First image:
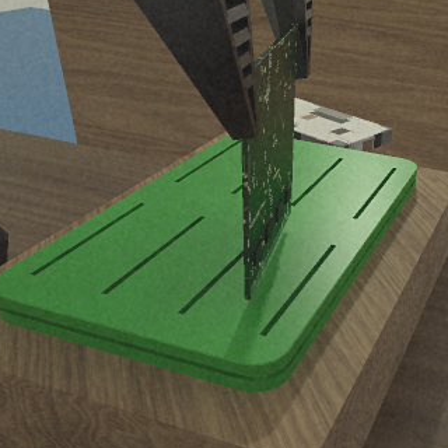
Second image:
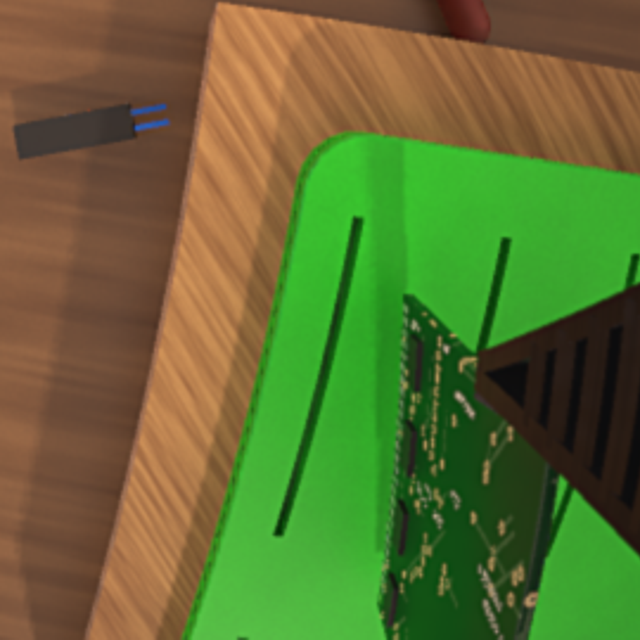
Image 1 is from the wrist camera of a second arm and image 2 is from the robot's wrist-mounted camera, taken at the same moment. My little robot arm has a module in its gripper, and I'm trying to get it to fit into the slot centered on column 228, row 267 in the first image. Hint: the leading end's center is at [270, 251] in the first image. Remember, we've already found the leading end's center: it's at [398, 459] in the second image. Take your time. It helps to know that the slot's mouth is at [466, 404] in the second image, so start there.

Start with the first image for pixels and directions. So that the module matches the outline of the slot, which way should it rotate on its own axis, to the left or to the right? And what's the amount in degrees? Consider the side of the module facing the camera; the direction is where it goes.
12° left
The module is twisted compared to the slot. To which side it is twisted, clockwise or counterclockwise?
Counterclockwise
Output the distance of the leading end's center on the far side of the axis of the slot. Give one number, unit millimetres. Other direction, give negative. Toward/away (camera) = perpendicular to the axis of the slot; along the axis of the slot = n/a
3.7
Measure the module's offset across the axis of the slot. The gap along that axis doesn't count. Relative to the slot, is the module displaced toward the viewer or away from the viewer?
Away from the viewer
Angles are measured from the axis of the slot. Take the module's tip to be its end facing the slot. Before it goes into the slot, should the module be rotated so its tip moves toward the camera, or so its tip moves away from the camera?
It should be rotated so its tip moves toward the camera.
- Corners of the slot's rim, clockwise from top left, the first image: [178, 312], [263, 230], [268, 231], [184, 313]
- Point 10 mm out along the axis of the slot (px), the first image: [226, 241]
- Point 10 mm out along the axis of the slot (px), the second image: [483, 425]
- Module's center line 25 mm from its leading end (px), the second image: [428, 524]
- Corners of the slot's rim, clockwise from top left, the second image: [501, 239], [511, 241], [423, 548], [413, 548]
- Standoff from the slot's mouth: 3.6 mm
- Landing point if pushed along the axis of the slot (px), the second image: [393, 451]
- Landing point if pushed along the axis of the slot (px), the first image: [270, 260]
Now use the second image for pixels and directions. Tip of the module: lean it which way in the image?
Left
